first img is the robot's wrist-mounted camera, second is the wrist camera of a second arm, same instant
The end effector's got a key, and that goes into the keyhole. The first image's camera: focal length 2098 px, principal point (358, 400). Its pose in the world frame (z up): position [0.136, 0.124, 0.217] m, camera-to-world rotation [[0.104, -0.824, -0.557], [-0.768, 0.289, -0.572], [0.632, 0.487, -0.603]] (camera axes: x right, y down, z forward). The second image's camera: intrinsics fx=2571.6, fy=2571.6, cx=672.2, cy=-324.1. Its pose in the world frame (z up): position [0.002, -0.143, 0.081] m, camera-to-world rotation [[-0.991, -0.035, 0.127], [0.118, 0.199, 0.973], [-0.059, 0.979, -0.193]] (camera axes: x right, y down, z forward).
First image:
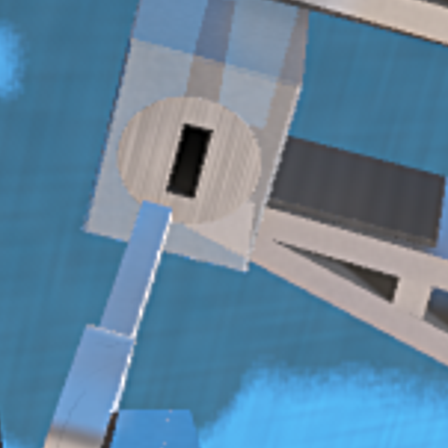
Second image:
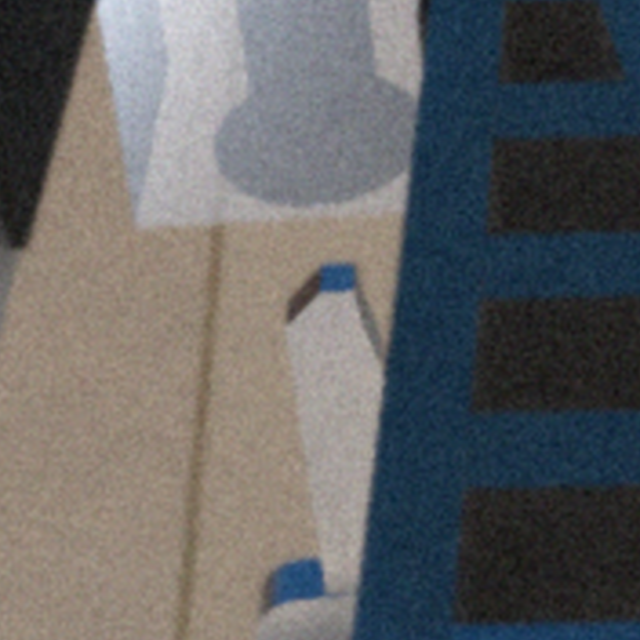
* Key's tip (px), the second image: (337, 277)
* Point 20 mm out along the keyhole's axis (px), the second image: (349, 371)
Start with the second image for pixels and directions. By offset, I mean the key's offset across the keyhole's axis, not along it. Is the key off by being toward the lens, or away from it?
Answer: Away from the lens, 2 mm.
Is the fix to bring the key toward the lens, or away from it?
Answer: Toward the lens, 2 mm.
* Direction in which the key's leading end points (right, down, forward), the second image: [-0.03, -0.84, -0.53]
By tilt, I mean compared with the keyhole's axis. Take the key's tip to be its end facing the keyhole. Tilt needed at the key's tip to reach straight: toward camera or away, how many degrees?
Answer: Away, 3°
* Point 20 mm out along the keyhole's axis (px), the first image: (168, 269)
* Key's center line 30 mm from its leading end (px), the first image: (92, 410)
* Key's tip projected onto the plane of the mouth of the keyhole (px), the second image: (317, 116)
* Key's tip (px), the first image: (154, 223)
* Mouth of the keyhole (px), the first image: (189, 161)
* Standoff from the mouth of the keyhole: 14 mm
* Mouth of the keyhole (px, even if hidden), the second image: (320, 136)
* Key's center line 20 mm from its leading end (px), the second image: (365, 482)
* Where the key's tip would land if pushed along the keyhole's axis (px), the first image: (168, 152)
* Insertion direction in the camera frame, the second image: [-0.03, -0.87, -0.49]
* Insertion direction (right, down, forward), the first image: [0.02, -0.56, 0.83]
